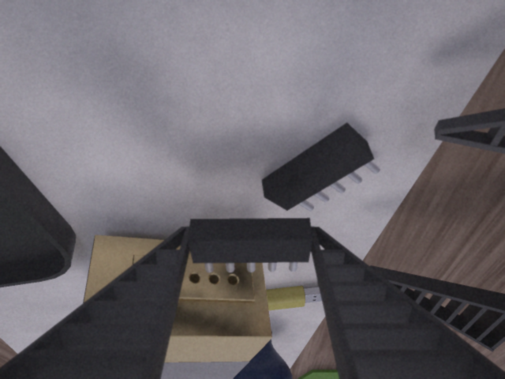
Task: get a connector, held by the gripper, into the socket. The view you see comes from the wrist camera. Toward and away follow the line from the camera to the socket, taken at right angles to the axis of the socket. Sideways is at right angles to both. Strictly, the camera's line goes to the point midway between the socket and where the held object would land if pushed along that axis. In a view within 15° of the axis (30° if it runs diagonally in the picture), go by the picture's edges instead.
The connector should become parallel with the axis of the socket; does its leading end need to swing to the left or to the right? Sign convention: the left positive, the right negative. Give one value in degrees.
17
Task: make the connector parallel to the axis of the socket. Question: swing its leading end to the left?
Yes
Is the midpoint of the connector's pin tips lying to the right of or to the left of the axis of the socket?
Right
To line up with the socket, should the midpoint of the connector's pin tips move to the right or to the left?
Left
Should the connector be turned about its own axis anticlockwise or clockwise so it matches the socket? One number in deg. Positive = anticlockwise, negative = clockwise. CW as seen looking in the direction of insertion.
6
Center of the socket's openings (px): (195, 277)
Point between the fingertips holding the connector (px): (250, 232)
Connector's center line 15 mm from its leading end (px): (250, 247)
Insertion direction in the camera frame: [-0.30, 0.62, 0.72]
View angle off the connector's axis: 29 degrees
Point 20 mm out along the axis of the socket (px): (205, 253)
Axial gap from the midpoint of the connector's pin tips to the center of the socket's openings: 16.6 mm
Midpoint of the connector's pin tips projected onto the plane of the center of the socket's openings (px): (239, 287)
